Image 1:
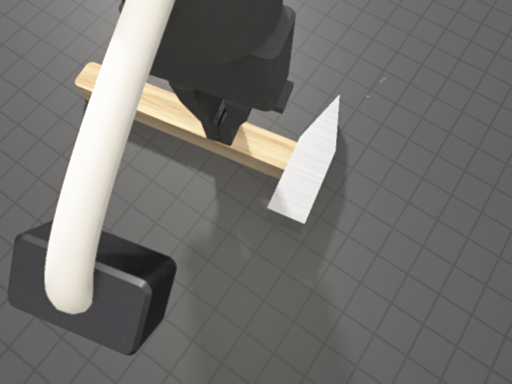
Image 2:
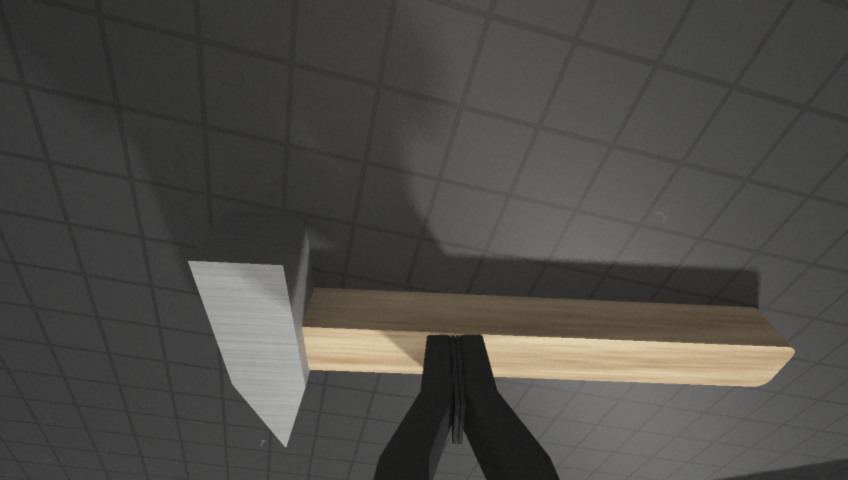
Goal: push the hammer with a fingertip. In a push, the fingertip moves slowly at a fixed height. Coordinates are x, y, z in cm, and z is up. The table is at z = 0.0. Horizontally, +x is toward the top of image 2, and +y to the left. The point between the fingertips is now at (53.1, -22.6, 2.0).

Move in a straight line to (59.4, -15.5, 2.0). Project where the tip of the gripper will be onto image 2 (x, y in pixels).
(191, 201)

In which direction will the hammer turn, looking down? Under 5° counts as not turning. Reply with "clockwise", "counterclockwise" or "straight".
counterclockwise
